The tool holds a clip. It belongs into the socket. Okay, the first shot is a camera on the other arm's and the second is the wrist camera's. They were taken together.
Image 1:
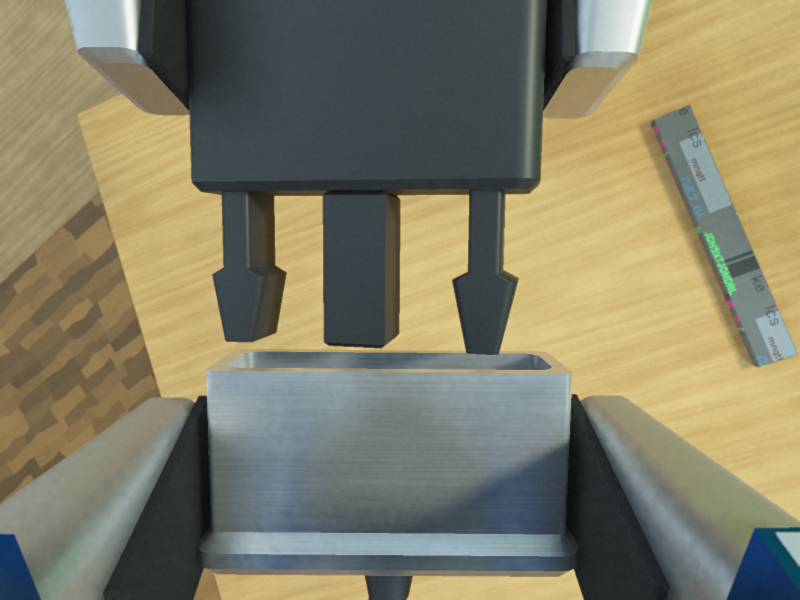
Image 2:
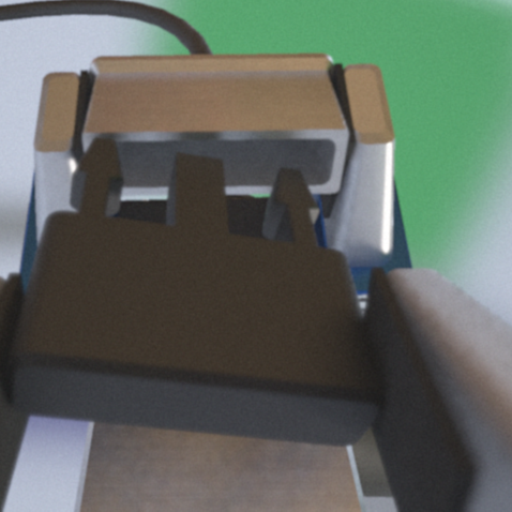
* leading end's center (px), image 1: [363, 342]
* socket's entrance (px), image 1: [390, 360]
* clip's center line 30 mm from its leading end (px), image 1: [363, 84]
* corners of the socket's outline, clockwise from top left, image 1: [223, 367], [244, 351], [536, 353], [555, 370]
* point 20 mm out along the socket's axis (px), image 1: [391, 192]
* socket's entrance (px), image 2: [215, 164]
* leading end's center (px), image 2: [194, 173]
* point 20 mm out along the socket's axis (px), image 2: [220, 253]
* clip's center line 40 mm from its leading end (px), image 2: [198, 403]
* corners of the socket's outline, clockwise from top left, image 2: [93, 141], [337, 138], [329, 185], [99, 188]
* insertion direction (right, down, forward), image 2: [-0.01, -0.63, 0.77]
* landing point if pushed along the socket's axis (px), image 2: [194, 165]
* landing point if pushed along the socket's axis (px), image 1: [363, 360]
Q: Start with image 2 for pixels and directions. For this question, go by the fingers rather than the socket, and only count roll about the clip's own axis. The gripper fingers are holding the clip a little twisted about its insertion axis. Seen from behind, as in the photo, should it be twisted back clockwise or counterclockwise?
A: Counterclockwise
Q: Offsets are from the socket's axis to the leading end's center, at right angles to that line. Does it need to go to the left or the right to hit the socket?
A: right
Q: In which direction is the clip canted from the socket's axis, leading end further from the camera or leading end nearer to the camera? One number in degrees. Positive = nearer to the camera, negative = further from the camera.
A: 0.0
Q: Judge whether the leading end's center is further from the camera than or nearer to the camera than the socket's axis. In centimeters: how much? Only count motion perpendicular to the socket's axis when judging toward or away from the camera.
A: further, 0.01 cm
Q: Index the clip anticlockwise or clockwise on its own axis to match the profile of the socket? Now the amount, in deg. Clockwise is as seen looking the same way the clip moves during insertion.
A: anticlockwise, 12.2°
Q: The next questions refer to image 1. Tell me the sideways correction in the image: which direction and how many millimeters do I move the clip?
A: Right, 3.3 mm
